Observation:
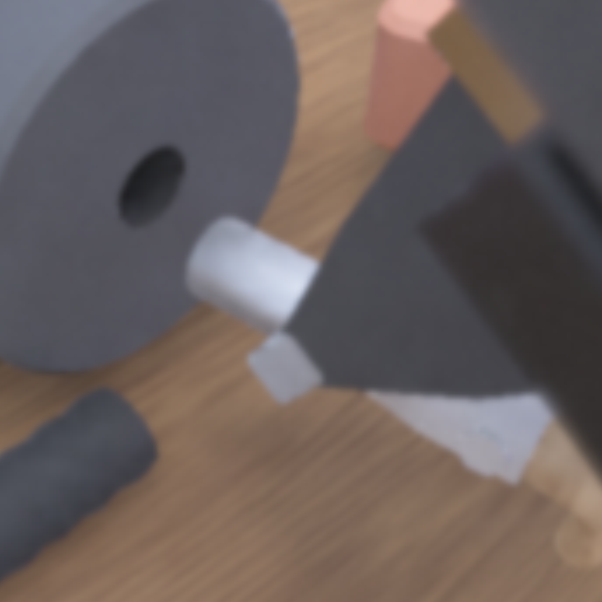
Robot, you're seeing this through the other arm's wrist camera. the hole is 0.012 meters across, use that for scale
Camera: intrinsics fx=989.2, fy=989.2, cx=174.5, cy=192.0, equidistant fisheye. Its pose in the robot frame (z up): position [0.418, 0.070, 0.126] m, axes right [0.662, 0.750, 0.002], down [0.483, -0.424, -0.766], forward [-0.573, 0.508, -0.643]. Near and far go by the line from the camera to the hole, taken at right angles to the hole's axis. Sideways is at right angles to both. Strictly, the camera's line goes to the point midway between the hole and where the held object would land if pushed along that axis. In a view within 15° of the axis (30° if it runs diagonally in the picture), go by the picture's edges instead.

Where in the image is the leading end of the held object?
(211, 254)
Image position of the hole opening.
(152, 187)
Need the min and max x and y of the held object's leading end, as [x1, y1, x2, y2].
[186, 218, 234, 290]
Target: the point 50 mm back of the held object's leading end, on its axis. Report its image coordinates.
(551, 438)
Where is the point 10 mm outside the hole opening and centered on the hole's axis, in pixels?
(205, 222)
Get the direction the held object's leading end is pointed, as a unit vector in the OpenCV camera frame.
[-0.78, -0.41, 0.47]
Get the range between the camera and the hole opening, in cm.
13.4 cm
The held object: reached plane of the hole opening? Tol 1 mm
no
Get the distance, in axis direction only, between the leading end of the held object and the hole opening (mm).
11 mm
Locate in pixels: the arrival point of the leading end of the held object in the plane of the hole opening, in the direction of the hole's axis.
(151, 213)
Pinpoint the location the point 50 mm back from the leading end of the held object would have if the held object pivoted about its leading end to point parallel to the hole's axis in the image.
(527, 470)
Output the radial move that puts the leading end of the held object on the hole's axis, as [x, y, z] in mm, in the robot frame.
[0.0, 0.2, 4.6]
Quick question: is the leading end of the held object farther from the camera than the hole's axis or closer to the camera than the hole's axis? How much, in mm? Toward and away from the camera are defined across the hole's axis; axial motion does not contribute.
farther, 4 mm
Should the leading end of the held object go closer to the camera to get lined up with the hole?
yes
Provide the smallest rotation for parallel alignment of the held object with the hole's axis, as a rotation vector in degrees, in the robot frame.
[0, -1, -7]
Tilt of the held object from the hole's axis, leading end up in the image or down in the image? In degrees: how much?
down, 5 deg
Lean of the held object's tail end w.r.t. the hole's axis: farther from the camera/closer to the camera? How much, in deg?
farther, 5 deg
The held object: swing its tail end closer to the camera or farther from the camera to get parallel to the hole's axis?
closer
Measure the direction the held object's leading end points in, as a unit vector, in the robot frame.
[-0.98, -0.18, 0.01]
